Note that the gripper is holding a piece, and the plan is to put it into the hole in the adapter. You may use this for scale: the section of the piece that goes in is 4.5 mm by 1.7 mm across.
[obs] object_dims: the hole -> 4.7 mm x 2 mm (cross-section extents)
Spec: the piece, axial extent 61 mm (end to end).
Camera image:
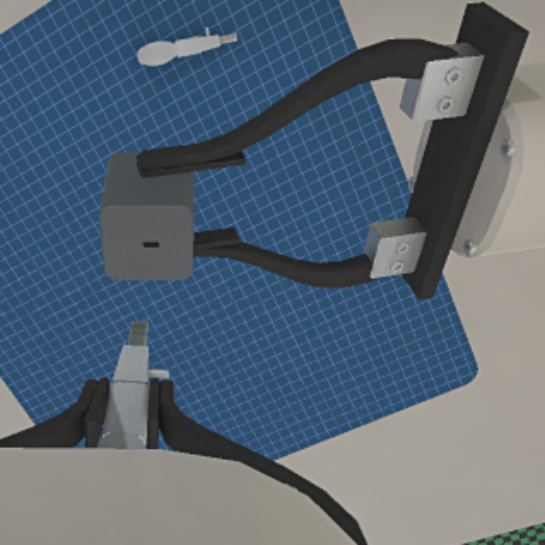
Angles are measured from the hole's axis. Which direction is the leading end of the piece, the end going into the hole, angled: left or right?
right
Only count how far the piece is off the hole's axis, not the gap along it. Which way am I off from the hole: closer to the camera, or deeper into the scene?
Deeper into the scene.
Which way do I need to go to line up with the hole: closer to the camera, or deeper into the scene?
Closer to the camera.
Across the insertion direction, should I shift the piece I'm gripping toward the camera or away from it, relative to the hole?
I should shift it toward the camera.
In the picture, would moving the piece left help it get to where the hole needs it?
No
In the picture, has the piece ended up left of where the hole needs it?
Yes
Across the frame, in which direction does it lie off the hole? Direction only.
left
